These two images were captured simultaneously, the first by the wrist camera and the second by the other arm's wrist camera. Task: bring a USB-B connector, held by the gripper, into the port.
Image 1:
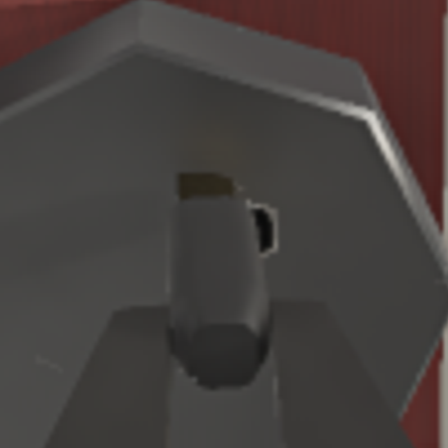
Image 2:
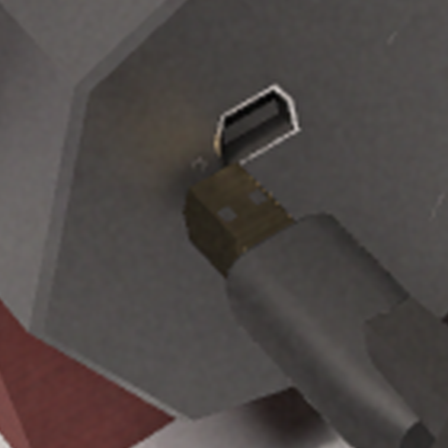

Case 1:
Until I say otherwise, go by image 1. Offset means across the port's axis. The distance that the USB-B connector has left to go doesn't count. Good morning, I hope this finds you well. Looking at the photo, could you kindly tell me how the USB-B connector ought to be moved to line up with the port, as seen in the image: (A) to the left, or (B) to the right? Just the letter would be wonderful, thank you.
B

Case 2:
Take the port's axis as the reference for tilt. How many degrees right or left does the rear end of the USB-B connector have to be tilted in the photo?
2° left.

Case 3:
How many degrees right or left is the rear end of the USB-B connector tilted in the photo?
2° right.

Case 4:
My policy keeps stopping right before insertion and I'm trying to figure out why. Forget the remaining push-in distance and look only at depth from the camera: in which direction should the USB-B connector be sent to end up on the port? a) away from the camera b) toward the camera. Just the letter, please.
a

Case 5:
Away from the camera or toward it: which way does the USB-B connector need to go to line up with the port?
away
